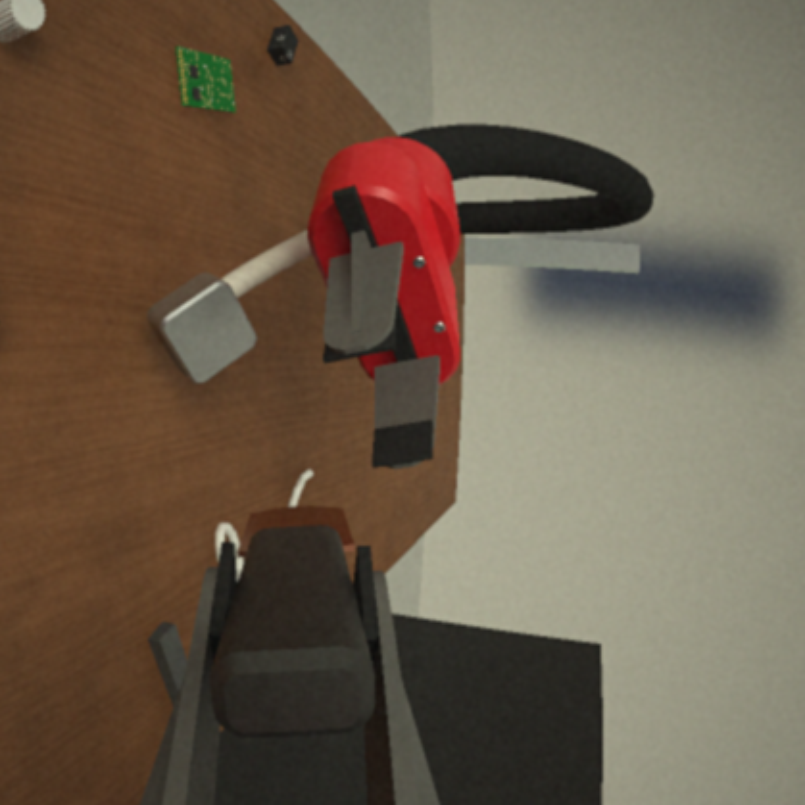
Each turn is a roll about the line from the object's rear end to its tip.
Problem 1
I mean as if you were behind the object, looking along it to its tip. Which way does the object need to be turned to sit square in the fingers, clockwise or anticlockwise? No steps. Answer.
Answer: Clockwise
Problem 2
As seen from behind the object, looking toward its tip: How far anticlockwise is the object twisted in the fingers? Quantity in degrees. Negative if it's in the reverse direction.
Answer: 5
